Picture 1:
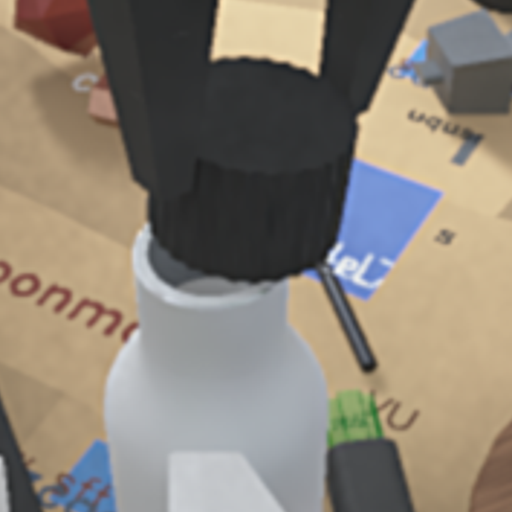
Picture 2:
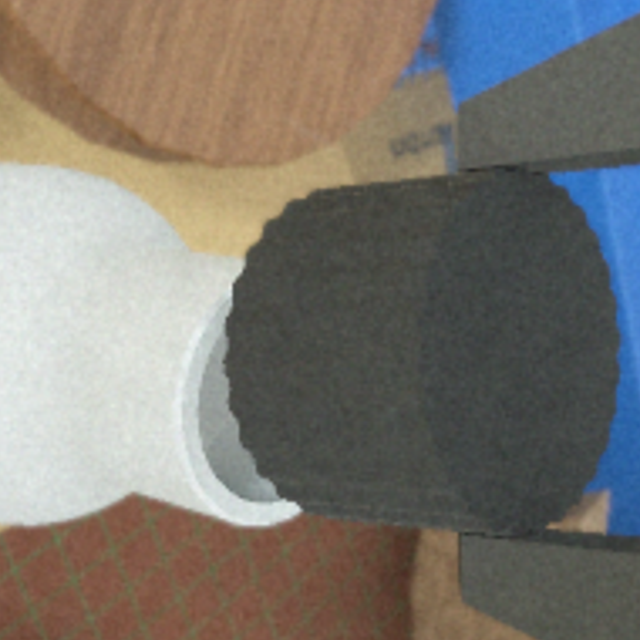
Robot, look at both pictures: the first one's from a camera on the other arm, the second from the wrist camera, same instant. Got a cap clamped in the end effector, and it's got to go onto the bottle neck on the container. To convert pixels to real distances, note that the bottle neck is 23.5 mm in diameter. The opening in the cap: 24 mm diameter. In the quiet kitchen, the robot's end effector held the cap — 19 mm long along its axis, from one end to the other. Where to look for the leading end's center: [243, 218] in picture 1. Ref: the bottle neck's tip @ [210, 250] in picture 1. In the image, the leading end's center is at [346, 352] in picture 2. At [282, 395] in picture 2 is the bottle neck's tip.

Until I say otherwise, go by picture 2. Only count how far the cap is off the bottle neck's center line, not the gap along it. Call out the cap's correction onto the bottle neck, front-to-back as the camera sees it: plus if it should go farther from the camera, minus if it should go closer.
-1 mm
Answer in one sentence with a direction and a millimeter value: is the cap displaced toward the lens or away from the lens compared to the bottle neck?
It is displaced 1 mm away from the lens.
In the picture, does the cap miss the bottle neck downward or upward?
It misses upward in the picture.
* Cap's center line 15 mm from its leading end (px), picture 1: [254, 136]
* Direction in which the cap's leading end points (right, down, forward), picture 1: [-0.07, 0.69, 0.72]
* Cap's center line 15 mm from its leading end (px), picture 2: [487, 351]
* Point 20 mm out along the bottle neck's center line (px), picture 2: [460, 433]
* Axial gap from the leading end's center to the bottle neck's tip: 5 mm
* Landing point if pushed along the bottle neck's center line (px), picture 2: [304, 344]
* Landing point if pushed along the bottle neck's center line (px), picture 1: [243, 243]
